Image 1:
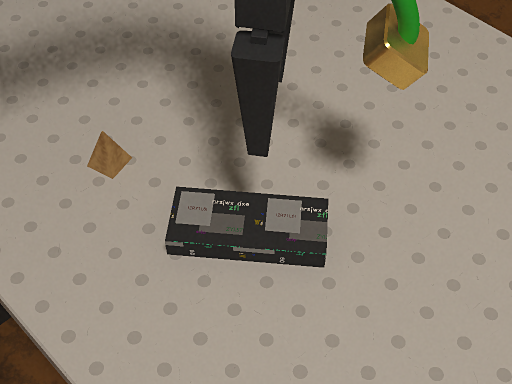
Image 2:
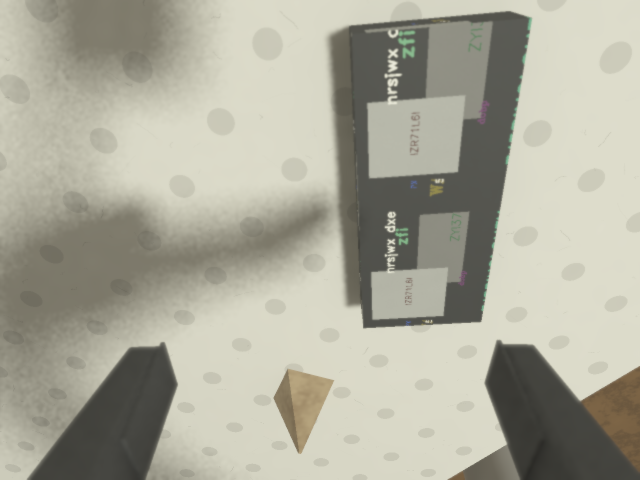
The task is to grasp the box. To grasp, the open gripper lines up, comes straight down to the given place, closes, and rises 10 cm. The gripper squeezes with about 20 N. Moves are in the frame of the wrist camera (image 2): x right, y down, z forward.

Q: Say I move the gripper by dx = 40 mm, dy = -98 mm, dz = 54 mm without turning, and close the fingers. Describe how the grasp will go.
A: It's held firmly, and lifts cleanly.
